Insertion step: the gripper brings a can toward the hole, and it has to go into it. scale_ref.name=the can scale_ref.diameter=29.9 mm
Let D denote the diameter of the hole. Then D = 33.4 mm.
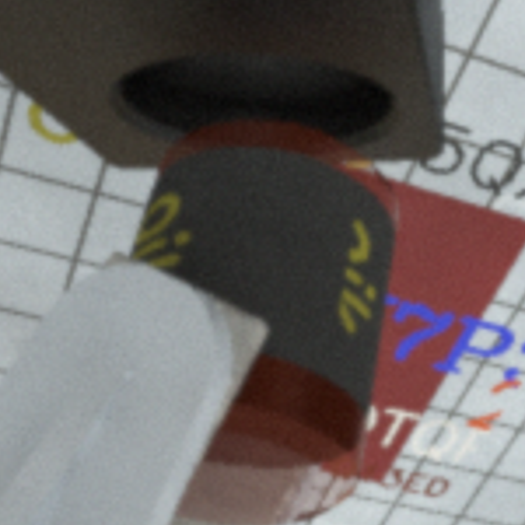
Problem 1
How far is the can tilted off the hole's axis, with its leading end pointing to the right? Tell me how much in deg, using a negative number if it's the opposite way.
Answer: 9
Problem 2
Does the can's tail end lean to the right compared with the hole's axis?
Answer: No
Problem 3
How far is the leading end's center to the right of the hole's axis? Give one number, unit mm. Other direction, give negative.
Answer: 3.2
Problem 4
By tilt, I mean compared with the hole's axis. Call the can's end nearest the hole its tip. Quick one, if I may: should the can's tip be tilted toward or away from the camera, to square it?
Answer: Toward
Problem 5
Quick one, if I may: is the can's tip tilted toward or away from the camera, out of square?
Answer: Away
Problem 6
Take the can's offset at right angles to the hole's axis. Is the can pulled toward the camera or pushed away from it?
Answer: pushed
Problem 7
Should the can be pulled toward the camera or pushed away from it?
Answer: pulled
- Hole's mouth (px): (259, 111)
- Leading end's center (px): (282, 187)
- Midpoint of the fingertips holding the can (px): (251, 317)
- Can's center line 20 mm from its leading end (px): (250, 325)
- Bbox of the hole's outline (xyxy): [119, 58, 392, 153]
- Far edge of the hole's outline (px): (259, 153)
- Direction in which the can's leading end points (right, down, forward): [0.06, -0.78, 0.62]
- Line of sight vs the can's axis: 54°
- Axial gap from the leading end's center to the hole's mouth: 9.1 mm
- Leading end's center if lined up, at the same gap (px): (256, 180)
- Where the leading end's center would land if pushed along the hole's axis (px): (285, 120)
